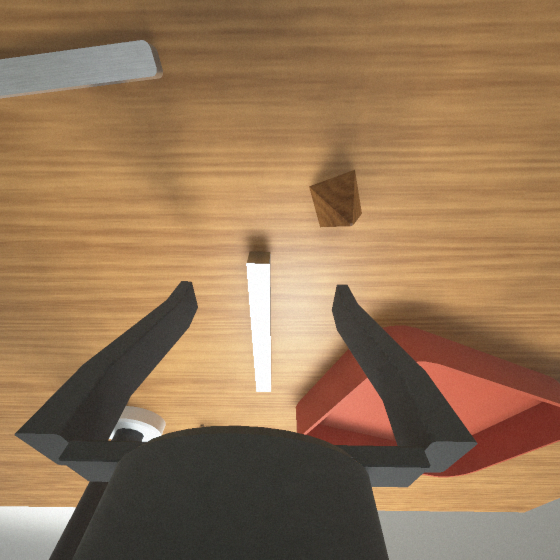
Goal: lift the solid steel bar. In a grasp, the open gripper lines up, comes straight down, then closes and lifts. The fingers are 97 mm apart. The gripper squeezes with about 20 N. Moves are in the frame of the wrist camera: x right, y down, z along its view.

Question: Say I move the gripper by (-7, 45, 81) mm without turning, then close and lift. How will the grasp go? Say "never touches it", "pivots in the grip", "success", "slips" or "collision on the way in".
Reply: success
